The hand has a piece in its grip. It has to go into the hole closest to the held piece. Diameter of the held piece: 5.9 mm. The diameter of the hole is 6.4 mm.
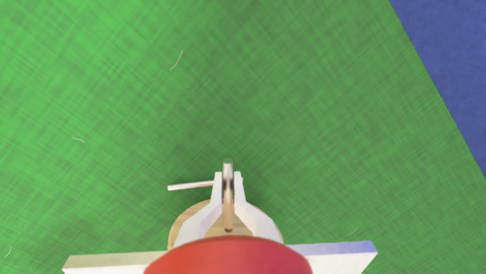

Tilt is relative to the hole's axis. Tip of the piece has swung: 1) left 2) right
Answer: 2
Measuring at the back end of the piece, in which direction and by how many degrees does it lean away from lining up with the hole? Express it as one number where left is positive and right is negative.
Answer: +5°
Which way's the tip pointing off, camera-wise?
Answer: Away from the camera.
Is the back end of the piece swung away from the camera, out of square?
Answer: No
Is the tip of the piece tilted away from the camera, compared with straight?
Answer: Yes
